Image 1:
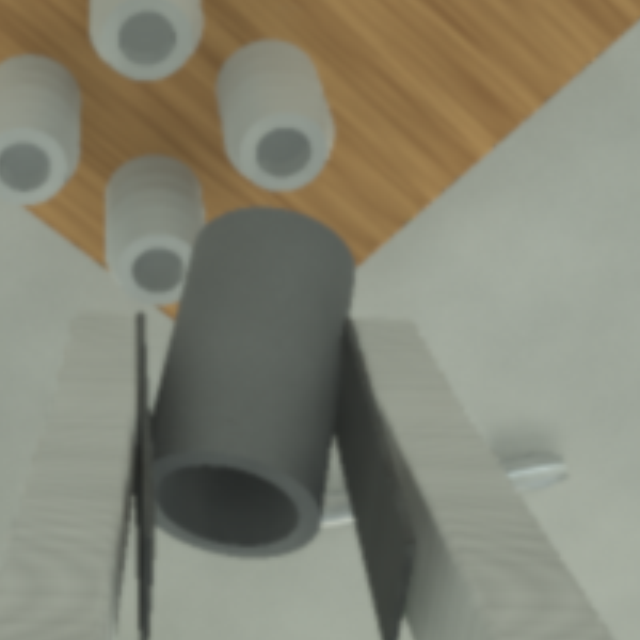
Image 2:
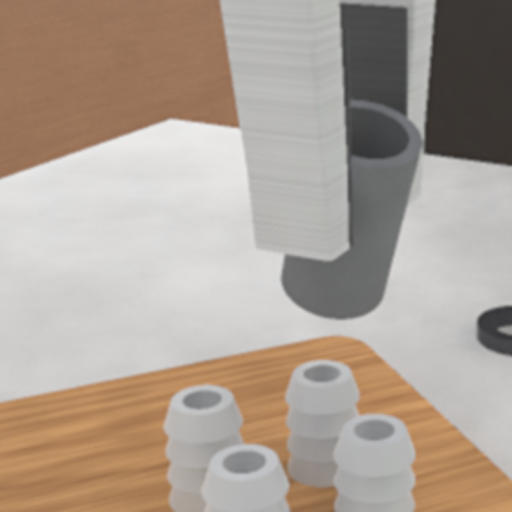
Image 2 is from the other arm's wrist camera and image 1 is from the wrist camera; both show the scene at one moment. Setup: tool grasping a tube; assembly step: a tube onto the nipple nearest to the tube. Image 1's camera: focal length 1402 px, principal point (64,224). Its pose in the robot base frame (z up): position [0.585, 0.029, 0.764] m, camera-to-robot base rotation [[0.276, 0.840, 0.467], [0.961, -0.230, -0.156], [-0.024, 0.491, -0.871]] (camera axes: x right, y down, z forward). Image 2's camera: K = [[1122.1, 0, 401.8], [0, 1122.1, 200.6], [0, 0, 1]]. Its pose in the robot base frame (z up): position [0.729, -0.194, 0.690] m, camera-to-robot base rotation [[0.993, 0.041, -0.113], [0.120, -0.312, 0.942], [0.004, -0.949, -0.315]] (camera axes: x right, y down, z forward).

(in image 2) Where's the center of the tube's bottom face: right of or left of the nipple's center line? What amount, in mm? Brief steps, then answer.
Leading end at (332,283), nipple at (322,373)
Gap along the axis ≈ 24.1 mm
Pushed straight on, it lands at (334,384)
Its miss has a component of 12.3 px right
Scale that way ≈ 4.49 px/mm
Offset = 12.3 / 4.49 = 2.7 mm
Answer: Right, 2.7 mm

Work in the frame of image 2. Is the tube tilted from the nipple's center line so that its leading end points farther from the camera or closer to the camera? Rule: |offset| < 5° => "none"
Farther

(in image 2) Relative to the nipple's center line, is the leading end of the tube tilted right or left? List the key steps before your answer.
Leading end at (332,283)
30 mm back along its center line: (357,172)
If it were straight, that would be at (330,148)
The difference has a component of 25.3 px right
At about 4.96 px/mm, that's 25.3 / 4.96 = 5.1 mm
Its back end leans asin(5.1 / 30) = 10° that way, so its leading end points left
Answer: Left

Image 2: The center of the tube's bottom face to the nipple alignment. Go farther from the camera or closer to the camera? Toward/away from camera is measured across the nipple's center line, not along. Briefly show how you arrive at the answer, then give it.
Image 2: leading end at (332,283), nipple at (322,373)
Image 1: leading end at (273,262), nipple at (283,152)
Let g be the gap along the axis, d the offset away from image 2's camera, and s the offset to the right in image 2
s ≈ 2.7 mm
In image 2 it looks 18.9 mm out along the axis: 0.89 g + 0.45 d = 18.9
In image 1 it looks -5.0 mm across the axis (right is positive): 0.98 d + 0.18 s = -5.0
Solving: g = 24.1 mm, d = -5.6 mm
Answer: Farther

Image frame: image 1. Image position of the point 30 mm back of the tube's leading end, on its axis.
(238,440)

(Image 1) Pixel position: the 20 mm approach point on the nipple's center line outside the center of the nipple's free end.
(299,217)

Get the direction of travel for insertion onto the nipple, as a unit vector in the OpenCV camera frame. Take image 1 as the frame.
[0.02, -0.49, 0.87]

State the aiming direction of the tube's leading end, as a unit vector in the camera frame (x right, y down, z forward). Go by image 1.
[0.24, -0.72, 0.66]

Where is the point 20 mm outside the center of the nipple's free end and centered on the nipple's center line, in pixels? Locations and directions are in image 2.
(320,291)

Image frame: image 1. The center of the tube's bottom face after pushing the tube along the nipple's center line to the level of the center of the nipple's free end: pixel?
(256,181)
